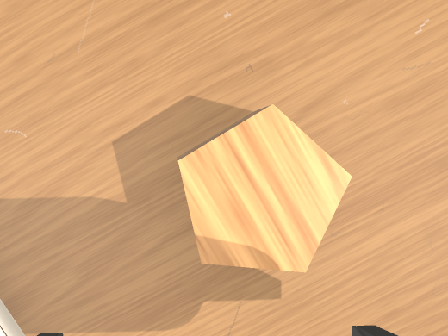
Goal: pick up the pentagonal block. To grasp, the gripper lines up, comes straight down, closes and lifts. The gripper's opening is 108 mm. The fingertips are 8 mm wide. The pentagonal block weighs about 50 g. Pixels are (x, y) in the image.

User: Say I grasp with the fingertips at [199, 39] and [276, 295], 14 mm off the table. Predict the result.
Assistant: It's held firmly, and lifts cleanly.
